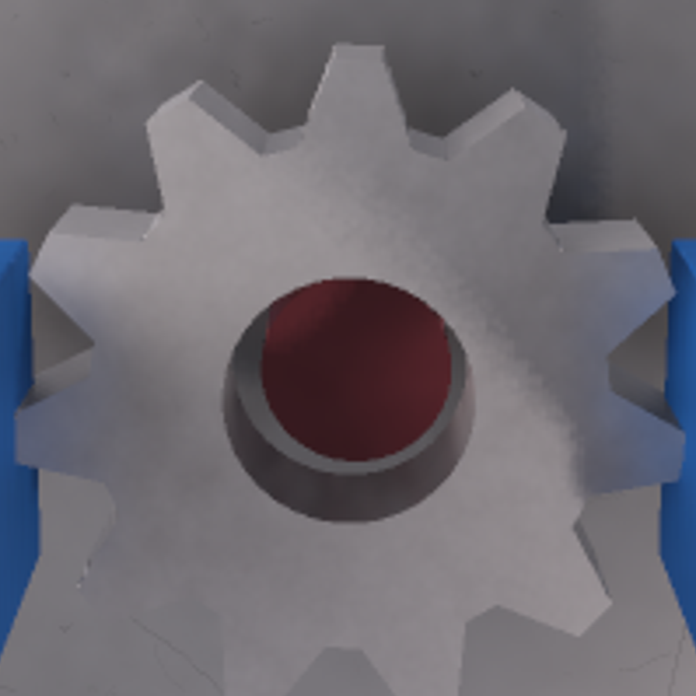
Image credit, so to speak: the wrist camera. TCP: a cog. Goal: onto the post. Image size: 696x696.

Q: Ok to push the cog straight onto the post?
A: Yes. It's lined up and straight, so push it straight on.

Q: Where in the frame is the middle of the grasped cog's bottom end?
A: x=350, y=361

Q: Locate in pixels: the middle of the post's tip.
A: x=356, y=369

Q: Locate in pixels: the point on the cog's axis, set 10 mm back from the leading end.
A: x=349, y=397

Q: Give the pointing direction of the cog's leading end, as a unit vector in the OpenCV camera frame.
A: [0.01, -0.22, 0.98]

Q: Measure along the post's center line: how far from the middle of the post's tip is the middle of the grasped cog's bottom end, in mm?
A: Can't tell exactly when looking along the axis: about 0 to 5 mm. A side view would settle it.

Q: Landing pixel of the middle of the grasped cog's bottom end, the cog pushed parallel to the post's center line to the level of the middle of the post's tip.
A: x=350, y=360

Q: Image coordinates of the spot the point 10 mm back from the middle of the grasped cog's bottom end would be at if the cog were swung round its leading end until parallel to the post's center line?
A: x=350, y=396
